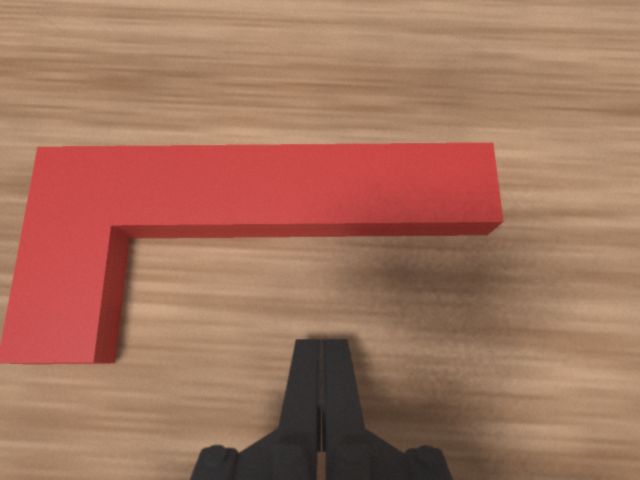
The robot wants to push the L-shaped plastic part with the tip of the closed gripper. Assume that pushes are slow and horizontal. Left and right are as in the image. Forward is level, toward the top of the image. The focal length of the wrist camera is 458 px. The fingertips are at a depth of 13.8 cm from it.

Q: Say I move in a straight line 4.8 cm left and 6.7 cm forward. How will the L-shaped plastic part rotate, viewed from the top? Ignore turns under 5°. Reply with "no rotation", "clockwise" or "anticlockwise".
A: no rotation
